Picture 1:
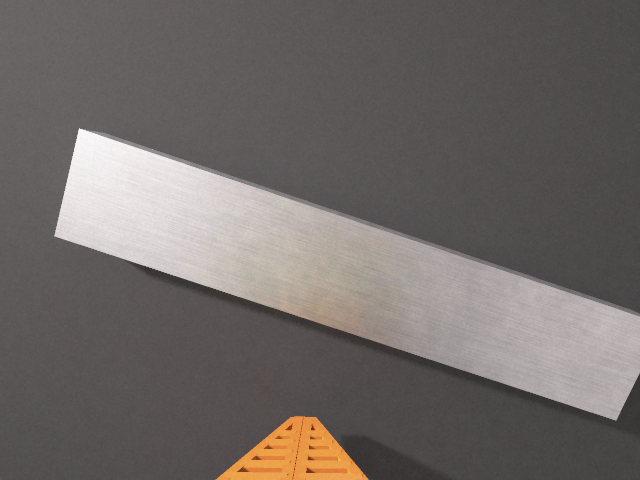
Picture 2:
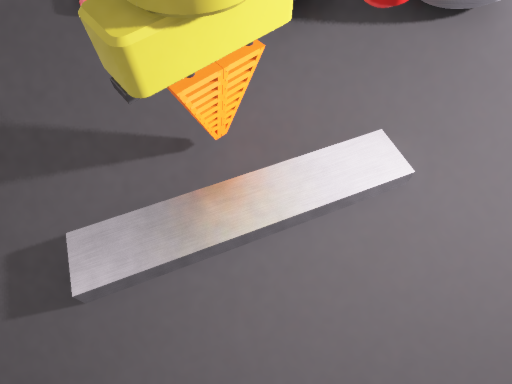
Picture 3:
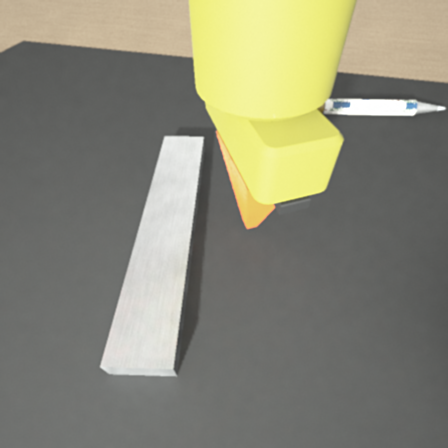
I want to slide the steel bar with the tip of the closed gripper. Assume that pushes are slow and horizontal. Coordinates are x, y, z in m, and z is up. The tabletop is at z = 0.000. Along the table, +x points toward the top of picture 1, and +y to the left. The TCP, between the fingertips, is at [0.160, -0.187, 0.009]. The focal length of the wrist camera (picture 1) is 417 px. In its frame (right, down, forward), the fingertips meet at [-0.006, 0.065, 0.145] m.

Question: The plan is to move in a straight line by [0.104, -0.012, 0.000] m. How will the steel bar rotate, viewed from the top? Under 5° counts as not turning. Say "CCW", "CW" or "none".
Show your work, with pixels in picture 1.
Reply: The push goes from [303, 425] to [341, 117].
In picture 1, it goes mostly up.
The center of mass is at [356, 274].
The push's line passes left of the center of mass.
Pushing up, left of the center of mass, turns it clockwise.
Answer: CW
